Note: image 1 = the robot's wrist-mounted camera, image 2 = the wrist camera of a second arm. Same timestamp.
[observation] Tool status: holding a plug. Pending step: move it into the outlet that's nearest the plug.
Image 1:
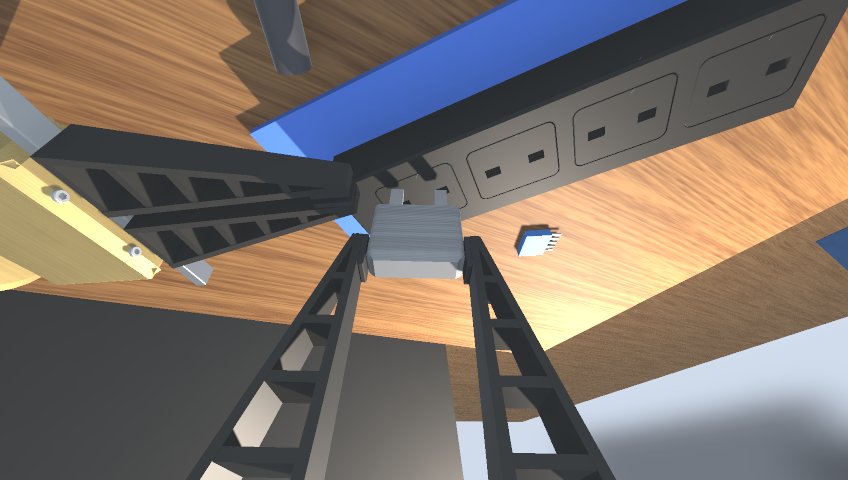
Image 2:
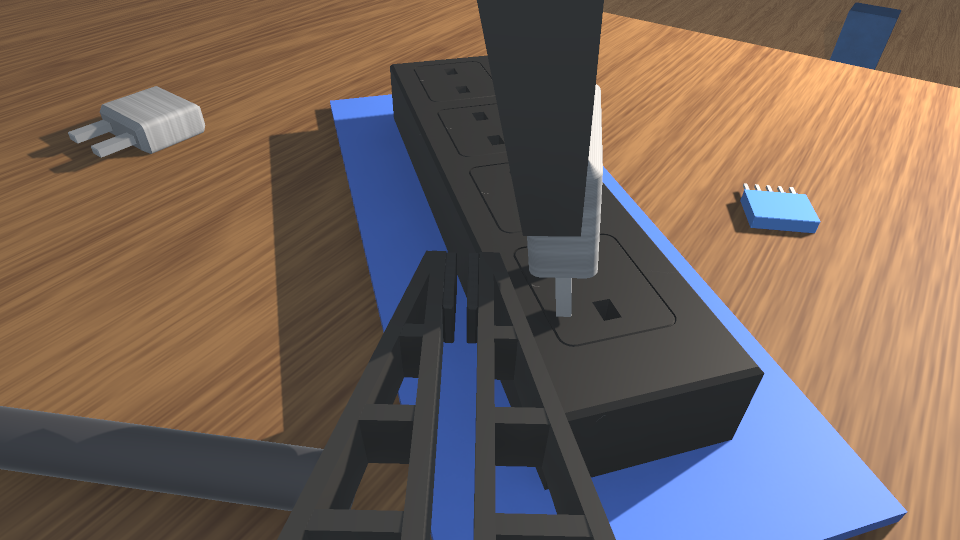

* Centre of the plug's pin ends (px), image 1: (418, 192)
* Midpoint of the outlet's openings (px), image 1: (422, 198)
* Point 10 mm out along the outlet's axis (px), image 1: (424, 211)
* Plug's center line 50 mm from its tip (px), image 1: (415, 264)
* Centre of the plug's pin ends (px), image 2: (565, 279)
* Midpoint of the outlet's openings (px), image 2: (589, 284)
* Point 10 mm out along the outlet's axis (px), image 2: (594, 257)
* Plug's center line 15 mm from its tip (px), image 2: (565, 240)
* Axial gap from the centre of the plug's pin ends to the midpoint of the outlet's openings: 2.8 mm
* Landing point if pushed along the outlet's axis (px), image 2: (564, 286)
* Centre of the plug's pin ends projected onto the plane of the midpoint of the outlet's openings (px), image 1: (418, 188)
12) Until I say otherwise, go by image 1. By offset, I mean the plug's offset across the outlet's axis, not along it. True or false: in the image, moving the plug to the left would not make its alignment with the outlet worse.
False
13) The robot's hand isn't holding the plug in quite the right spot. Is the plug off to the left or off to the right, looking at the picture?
It's off to the left.
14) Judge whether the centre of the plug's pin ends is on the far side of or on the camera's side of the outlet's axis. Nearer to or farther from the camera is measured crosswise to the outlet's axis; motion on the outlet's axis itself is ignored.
Camera's side
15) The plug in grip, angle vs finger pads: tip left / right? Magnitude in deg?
0 degrees
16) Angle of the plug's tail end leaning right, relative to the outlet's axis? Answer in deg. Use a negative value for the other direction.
-6
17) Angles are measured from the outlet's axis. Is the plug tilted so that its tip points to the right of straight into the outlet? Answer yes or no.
yes
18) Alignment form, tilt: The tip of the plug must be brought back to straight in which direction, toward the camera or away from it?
The tip must be brought back 7° toward the camera.
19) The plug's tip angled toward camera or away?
away
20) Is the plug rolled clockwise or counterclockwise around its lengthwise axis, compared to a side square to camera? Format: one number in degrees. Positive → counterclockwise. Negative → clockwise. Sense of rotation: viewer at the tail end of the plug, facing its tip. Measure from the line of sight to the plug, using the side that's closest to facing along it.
2
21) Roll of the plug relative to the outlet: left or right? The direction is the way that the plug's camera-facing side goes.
Right
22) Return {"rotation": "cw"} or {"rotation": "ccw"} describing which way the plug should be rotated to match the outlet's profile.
{"rotation": "ccw"}
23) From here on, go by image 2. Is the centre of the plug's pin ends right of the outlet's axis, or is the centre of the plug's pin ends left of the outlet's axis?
Left
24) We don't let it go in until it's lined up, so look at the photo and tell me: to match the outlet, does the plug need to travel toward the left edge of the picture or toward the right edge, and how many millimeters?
Toward the right edge, 7.1 mm
